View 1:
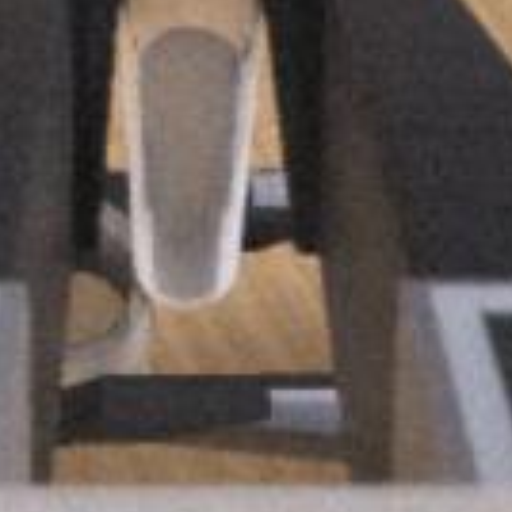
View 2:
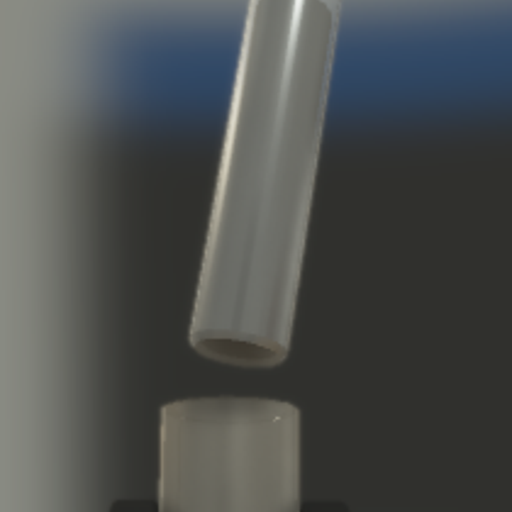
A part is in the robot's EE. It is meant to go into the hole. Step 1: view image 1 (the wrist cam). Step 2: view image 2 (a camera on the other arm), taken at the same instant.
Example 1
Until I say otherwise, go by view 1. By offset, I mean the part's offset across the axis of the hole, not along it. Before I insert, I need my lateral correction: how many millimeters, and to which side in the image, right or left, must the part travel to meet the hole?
13.2 mm, left
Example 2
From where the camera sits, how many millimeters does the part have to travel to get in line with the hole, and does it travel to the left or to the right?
13.2 mm, to the left
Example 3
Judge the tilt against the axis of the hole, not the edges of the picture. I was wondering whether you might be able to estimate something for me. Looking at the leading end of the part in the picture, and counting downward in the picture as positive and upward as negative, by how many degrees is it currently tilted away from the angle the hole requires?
+9°
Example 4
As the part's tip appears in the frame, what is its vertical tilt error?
Tip tilted down
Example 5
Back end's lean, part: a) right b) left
b
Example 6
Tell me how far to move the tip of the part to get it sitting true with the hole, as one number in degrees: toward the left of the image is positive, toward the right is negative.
2°
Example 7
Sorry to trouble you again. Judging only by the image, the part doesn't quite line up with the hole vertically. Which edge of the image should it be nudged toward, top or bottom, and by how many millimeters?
Bottom, 1.5 mm
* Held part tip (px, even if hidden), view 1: (186, 257)
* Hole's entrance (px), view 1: (74, 277)
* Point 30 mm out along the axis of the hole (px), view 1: (68, 226)
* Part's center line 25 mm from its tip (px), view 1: (187, 175)
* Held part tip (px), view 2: (237, 353)
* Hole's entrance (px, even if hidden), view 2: (230, 411)
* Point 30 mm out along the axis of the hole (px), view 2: (231, 205)
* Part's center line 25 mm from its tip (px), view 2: (267, 172)
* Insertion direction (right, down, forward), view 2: [-0.01, 0.97, -0.23]
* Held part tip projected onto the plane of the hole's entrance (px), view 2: (237, 389)
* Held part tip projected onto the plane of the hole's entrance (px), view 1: (184, 265)
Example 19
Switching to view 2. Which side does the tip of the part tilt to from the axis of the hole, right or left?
Left
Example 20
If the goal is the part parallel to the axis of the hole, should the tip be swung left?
No
